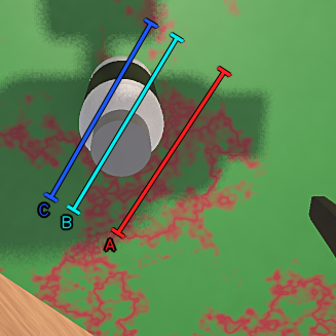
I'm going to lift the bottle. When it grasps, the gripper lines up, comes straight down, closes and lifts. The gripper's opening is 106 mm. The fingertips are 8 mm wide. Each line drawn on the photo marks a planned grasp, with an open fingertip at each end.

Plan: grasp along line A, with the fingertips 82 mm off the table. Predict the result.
The fingers miss it, and close on air.
